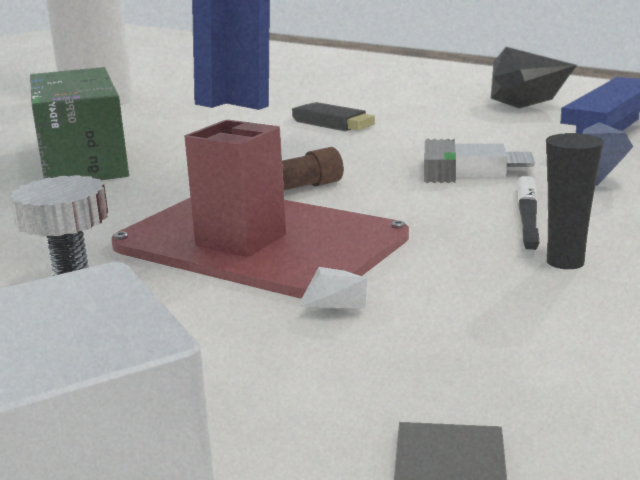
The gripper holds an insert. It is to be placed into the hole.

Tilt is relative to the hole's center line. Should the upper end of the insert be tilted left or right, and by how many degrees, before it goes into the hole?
Left, 4.0 degrees

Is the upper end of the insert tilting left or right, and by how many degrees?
Right, 4.0 degrees

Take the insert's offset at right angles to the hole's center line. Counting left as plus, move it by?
3 mm

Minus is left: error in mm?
3 mm

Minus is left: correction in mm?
-3 mm

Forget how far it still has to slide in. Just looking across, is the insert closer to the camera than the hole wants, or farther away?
farther away
